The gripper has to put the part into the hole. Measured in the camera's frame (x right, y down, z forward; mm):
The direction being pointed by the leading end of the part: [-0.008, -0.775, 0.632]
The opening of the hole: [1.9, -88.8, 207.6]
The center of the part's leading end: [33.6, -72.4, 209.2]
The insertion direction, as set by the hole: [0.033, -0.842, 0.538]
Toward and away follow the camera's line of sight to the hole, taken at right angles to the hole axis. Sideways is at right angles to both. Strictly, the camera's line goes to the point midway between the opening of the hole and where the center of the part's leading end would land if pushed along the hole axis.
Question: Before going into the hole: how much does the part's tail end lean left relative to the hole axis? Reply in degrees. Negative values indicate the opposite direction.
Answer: -3

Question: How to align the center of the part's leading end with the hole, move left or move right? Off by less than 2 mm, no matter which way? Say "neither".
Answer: left

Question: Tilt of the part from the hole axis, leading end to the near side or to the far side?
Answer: far side

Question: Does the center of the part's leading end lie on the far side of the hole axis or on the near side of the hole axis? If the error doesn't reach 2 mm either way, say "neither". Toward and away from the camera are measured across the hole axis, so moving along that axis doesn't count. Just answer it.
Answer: far side
